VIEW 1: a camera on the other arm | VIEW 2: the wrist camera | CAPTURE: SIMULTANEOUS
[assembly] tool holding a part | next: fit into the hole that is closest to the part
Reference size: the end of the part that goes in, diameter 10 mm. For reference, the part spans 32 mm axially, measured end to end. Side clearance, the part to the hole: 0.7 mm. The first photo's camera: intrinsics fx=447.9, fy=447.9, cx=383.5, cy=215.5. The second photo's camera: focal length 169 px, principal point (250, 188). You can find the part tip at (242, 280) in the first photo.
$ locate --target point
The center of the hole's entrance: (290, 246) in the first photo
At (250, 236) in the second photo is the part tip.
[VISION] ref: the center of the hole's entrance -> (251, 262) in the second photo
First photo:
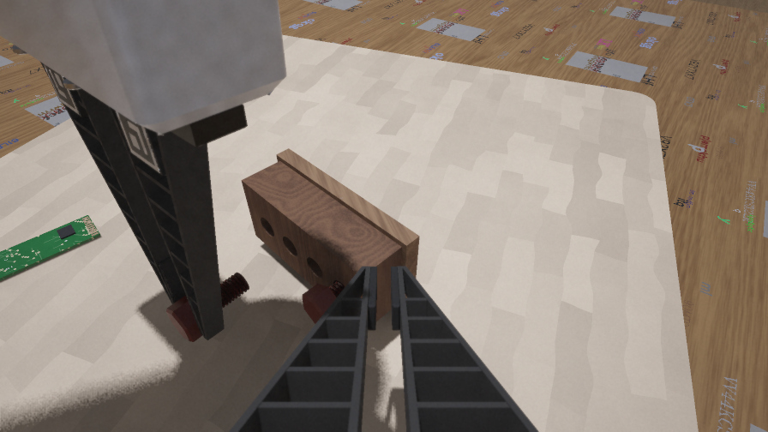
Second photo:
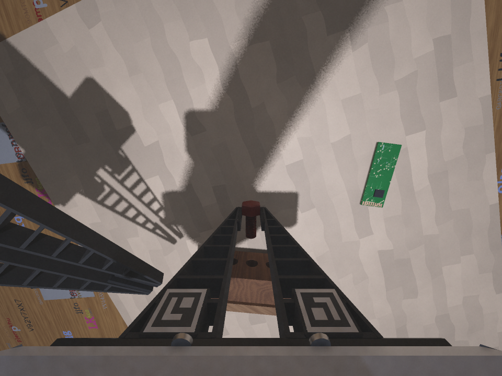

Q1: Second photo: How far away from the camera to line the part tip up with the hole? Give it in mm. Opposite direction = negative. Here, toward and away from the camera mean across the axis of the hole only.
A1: 0.8

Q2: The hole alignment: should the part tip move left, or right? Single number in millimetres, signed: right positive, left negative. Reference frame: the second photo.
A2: 2.9

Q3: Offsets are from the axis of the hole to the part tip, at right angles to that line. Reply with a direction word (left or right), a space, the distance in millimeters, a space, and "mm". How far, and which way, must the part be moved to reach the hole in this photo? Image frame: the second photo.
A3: right 2.9 mm

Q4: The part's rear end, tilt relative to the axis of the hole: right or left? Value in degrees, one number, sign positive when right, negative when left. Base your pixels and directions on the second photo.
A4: -4.2
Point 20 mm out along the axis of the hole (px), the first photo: (254, 268)
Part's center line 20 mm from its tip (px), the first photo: (203, 308)
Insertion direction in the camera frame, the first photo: [0.70, -0.48, 0.53]
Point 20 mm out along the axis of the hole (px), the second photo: (253, 243)
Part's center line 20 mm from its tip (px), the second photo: (250, 215)
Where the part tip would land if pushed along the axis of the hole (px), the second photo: (248, 263)
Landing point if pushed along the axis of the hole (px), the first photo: (293, 248)

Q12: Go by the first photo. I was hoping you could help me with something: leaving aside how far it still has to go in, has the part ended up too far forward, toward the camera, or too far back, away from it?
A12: forward

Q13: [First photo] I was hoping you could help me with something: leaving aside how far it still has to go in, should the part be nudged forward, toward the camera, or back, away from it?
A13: back

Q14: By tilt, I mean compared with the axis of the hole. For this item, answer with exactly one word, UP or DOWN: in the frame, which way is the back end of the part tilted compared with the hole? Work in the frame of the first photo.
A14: DOWN

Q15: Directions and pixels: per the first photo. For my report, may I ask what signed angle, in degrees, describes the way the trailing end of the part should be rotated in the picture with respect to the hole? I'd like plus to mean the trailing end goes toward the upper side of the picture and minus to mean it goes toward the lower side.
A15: +2.8°
